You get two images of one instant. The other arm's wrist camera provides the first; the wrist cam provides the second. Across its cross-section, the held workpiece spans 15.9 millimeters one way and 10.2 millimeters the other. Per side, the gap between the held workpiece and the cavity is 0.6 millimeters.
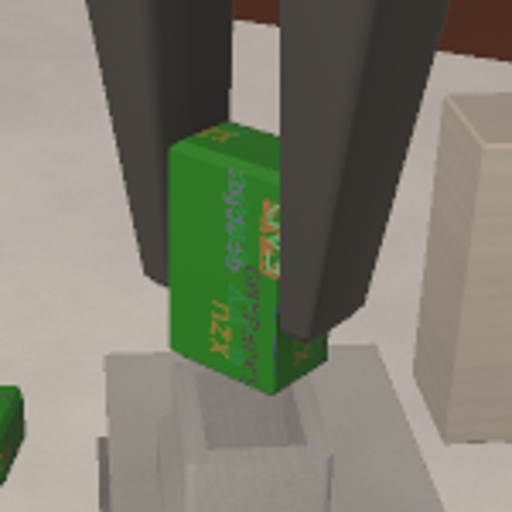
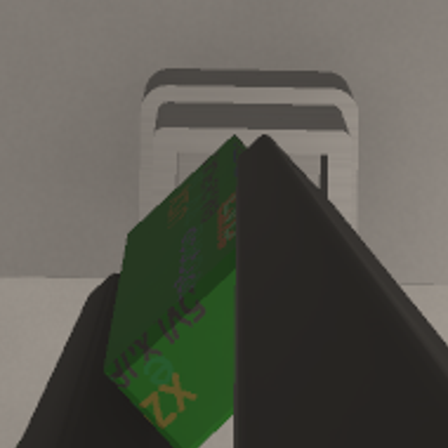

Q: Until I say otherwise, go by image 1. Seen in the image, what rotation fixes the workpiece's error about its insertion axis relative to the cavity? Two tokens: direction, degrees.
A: clockwise 44
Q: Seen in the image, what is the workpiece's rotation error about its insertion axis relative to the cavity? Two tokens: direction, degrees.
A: anticlockwise 44
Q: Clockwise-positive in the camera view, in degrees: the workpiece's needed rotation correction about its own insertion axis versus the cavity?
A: 44°
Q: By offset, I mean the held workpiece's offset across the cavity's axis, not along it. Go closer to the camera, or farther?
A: Closer.
